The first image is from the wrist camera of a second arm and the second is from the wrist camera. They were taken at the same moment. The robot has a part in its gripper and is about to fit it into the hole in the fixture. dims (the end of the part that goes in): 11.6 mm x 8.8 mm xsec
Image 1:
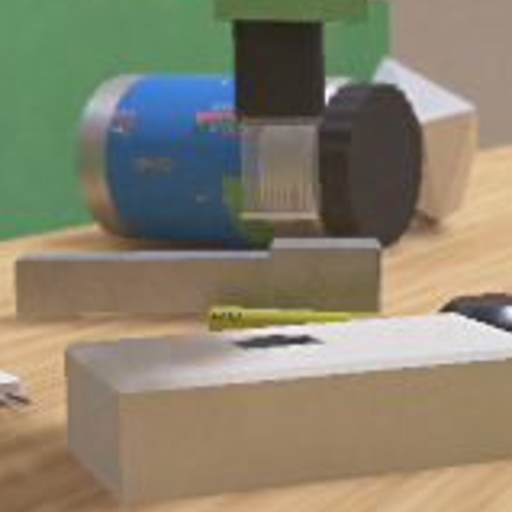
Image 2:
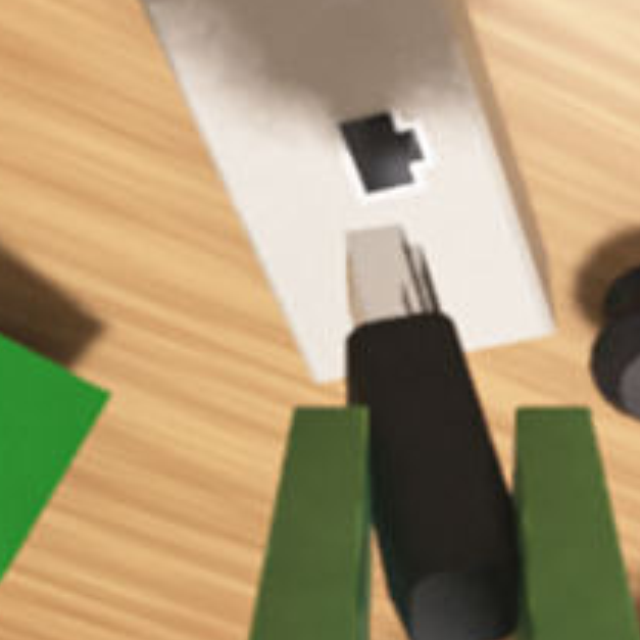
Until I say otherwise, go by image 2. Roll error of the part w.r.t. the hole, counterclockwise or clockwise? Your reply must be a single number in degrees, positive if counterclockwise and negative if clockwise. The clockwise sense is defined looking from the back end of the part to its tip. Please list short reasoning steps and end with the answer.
Across its tip, its midline runs from (336, 270) to (411, 259)
Matched to the hole, that would run from (338, 278) to (409, 251)
So it's rolled about 16° clockwise
Answer: -16

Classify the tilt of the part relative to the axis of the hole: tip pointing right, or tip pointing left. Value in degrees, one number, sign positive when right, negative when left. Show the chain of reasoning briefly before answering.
Tip at (374, 264)
30 mm back along its center line: (430, 474)
If it were straight, that would be at (362, 478)
The difference has a component of 67.7 px right
At about 10.31 px/mm, that's 67.7 / 10.31 = 6.6 mm
Its back end leans asin(6.6 / 30) = 13° that way, so its tip points left
Answer: -13
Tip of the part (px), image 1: (281, 216)
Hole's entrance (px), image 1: (278, 342)
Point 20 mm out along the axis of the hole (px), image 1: (275, 214)
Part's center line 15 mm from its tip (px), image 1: (279, 120)
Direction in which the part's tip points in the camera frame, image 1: [0.02, 1.00, -0.07]
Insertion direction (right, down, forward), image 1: [0.00, 0.99, 0.14]
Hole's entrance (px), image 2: (377, 153)
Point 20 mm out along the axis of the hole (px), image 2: (371, 261)
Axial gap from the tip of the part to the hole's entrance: 19.7 mm
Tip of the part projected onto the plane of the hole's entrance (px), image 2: (379, 158)
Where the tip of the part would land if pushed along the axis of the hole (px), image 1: (283, 341)
